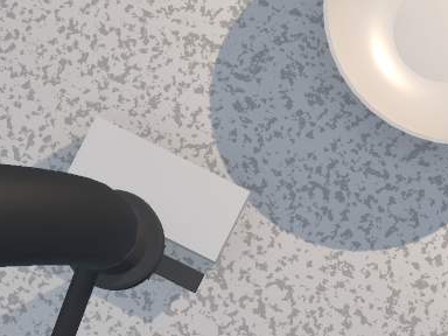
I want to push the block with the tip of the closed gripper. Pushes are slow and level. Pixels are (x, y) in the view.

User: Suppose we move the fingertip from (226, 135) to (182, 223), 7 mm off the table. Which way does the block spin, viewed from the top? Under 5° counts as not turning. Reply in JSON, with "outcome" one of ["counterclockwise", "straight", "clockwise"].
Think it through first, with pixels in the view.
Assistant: In the view, it goes mostly down.
The center of mass is at (157, 191).
The push's line passes right of the center of mass.
Pushing down, right of the center of mass, turns it clockwise.
Answer: {"outcome": "clockwise"}
